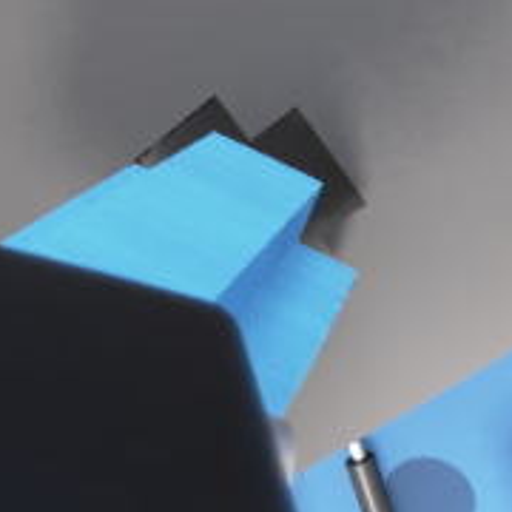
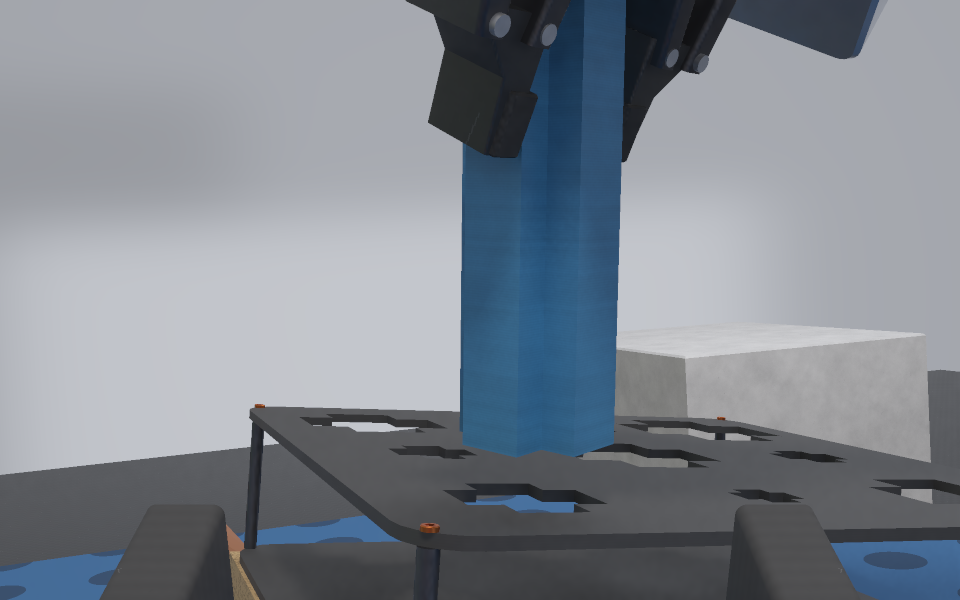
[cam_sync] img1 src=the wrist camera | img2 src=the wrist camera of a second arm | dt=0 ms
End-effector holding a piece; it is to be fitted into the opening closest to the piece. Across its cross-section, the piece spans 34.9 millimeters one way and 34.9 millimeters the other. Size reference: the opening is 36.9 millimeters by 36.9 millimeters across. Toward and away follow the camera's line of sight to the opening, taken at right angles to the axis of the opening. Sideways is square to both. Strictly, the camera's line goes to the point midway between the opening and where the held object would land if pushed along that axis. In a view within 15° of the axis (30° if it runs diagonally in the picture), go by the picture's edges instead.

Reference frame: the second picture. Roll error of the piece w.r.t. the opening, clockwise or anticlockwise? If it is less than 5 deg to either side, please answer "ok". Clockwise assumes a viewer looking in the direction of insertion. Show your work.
Across its leading end, its midline runs from [480, 425] to [594, 450]
Matched to the opening, that would run from [508, 421] to [565, 455]
So it's rolled about 29° anticlockwise
Final answer: anticlockwise

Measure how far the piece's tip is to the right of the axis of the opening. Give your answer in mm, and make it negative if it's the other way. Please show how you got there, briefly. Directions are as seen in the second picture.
Leading end at [535, 437], opening at [524, 496]
Gap along the axis ≈ 15.5 mm
Pushed straight in, it lands at [530, 500]
Its miss has a component of 6.6 px to the right
Scale that way ≈ 4.06 px/mm
Offset = 6.6 / 4.06 = 1.6 mm
Final answer: 1.6

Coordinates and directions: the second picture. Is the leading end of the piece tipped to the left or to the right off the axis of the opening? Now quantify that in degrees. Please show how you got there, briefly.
Leading end at [535, 437]
50 mm back along its center line: [538, 232]
If it were straight, that would be at [548, 233]
The difference has a component of 9.4 px to the left
At about 4.14 px/mm, that's 9.4 / 4.14 = 2.3 mm
Its tail end leans asin(2.3 / 50) = 3° that way, so its leading end points to the right
Final answer: 3 deg right

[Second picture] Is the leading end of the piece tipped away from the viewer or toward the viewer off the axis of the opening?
away

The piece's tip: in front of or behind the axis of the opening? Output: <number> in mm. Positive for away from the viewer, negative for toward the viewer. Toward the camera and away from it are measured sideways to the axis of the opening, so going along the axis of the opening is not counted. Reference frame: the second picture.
-4.1

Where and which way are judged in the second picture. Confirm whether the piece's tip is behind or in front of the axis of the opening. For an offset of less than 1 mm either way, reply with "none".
in front
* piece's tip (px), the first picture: [224, 264]
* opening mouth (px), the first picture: [240, 221]
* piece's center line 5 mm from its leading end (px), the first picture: [212, 276]
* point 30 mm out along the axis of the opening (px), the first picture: [169, 258]
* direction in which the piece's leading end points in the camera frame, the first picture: [0.38, -0.49, 0.79]
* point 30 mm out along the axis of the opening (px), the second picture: [532, 376]
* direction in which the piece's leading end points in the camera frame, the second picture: [-0.01, 0.99, 0.12]
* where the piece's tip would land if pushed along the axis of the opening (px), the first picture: [255, 244]

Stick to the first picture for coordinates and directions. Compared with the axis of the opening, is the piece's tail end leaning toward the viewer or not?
no

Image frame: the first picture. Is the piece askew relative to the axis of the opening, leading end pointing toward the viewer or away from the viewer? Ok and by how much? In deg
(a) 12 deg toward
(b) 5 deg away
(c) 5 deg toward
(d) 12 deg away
c
